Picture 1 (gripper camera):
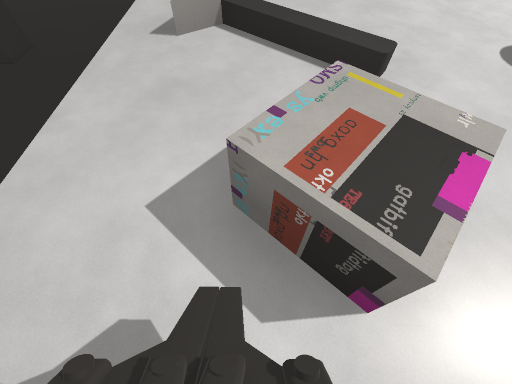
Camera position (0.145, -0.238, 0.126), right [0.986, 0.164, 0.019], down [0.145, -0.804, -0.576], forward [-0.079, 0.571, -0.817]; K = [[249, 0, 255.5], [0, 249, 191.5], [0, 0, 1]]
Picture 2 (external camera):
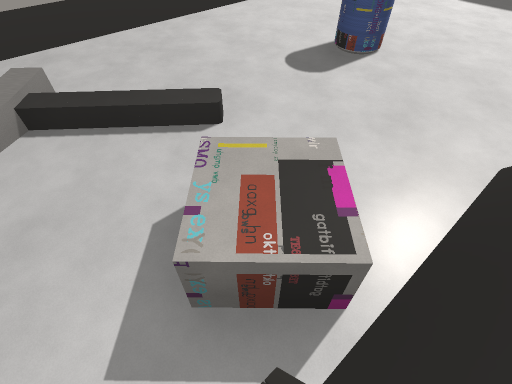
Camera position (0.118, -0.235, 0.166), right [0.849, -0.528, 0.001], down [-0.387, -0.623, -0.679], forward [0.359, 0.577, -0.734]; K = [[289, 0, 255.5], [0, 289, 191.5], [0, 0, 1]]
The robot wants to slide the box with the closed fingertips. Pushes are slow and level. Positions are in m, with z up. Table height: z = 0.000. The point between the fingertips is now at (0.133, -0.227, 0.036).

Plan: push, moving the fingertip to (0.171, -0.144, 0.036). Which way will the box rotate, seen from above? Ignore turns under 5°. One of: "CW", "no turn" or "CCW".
CW

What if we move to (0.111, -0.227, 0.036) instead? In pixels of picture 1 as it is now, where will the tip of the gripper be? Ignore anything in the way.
(154, 306)

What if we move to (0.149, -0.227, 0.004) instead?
(262, 337)

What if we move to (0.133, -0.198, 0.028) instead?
(239, 245)

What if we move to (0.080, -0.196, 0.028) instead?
(120, 221)
